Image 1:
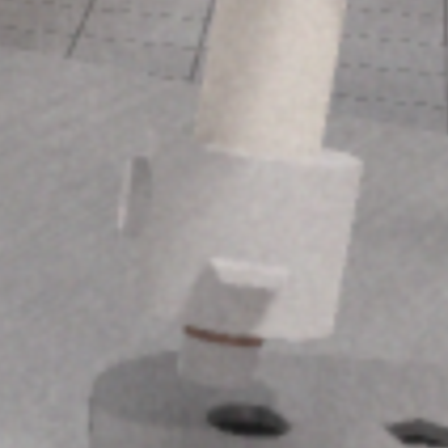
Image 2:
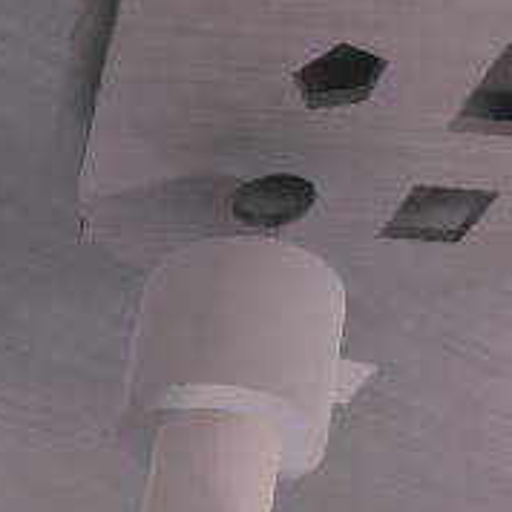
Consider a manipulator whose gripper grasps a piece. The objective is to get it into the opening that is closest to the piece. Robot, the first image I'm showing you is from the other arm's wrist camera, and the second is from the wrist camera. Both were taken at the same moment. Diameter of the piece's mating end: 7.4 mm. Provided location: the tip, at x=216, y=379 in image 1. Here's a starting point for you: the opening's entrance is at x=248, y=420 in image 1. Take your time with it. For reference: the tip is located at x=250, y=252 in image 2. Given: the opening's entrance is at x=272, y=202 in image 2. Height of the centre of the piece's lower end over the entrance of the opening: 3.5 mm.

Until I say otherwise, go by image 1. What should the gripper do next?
Swing the piece's tail end 3° left and 10° towards the camera, pivoting on its tip. Move the piece 3.5 mm right and 0.7 mm towards the camera. Then push it straight in.
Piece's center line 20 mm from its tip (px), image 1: x=252, y=168
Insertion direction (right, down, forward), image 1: [-0.07, 0.92, 0.40]
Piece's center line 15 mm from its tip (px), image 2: x=228, y=377
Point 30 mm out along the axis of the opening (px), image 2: x=272, y=484
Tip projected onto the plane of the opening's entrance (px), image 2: x=250, y=222
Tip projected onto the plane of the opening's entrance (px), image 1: x=211, y=413

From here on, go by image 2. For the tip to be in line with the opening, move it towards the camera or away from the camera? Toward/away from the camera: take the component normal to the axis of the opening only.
Towards
